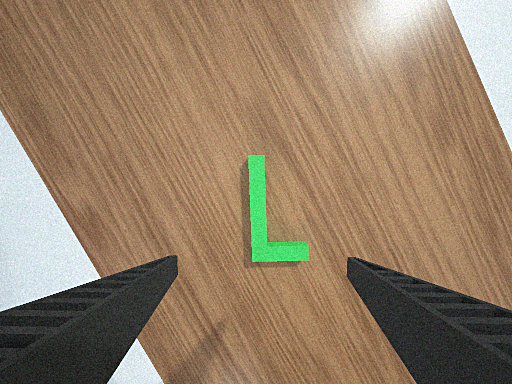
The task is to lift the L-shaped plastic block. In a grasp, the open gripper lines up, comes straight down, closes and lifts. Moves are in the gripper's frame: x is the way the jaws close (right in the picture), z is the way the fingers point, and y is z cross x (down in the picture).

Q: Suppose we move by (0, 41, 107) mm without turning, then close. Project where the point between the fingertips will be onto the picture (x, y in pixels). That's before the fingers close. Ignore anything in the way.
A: (261, 258)

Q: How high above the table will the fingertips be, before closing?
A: 5 mm

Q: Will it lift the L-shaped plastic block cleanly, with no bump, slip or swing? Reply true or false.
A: false

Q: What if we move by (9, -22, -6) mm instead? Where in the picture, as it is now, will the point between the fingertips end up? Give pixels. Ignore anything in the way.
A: (281, 226)

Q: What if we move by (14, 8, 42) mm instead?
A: (281, 251)

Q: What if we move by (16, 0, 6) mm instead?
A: (292, 261)

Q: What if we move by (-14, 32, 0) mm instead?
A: (234, 325)

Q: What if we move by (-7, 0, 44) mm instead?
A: (252, 238)

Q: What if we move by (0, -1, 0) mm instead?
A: (261, 264)

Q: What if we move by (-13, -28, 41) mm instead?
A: (243, 200)
